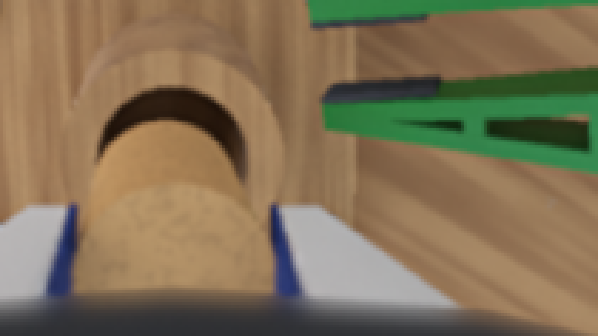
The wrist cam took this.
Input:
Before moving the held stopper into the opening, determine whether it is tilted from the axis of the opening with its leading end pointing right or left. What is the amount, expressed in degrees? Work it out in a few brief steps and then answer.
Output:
Leading end at (164, 191)
30 mm back along its center line: (171, 257)
If it were straight, that would be at (162, 258)
The difference has a component of 9.1 px right
At about 8.6 px/mm, that's 9.1 / 8.6 = 1.1 mm
Its rear end leans asin(1.1 / 30) = 2° that way, so its leading end points left
=> left, 2 degrees
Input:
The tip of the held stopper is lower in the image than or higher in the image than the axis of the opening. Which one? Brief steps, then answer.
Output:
Leading end at (164, 191), opening at (172, 161)
Gap along the axis ≈ 8.0 mm
Pushed straight in, it lands at (165, 177)
Its miss has a component of 15.8 px down in the image
Scale that way ≈ 6.69 px/mm
Offset = 15.8 / 6.69 = 2.4 mm
=> lower
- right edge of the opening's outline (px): (248, 161)
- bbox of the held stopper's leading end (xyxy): [93, 121, 235, 259]
